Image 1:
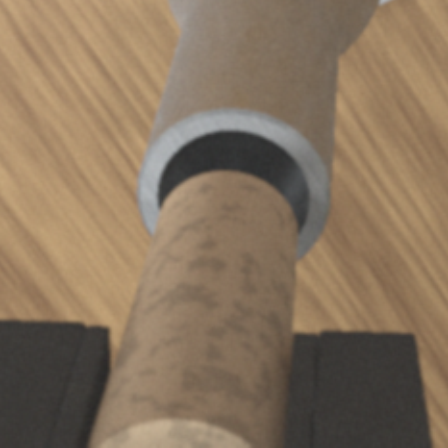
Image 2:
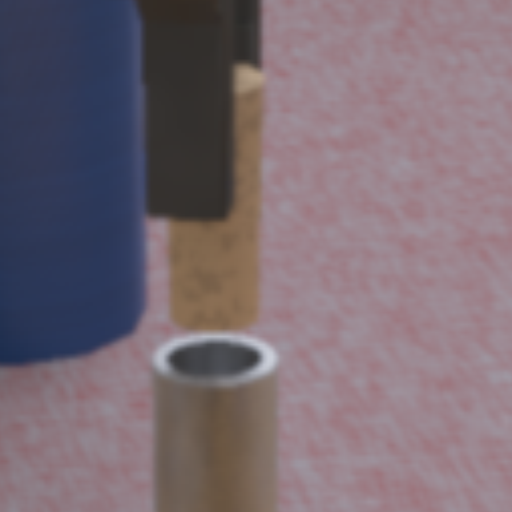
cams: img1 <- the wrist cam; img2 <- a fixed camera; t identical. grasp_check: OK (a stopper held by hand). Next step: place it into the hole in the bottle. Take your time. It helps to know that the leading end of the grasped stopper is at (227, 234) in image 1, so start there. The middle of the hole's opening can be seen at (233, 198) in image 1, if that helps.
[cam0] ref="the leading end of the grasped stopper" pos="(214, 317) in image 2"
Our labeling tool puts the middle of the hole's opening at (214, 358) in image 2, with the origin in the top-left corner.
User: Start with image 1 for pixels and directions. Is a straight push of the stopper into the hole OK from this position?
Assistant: Yes. It's lined up and straight, so push it straight in.
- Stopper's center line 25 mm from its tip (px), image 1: (197, 406)
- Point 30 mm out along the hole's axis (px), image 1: (199, 394)
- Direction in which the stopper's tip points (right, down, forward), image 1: [0.03, -0.33, 0.94]
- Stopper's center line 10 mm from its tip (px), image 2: (214, 252)
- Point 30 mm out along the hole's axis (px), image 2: (213, 164)
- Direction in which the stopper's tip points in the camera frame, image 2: [0.05, 0.90, 0.43]
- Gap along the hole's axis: 6.5 mm
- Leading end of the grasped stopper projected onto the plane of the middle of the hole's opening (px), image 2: (214, 358)
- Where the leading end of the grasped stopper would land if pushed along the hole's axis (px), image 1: (233, 198)
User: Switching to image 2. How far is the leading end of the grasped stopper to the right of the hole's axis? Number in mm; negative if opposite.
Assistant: 0.0
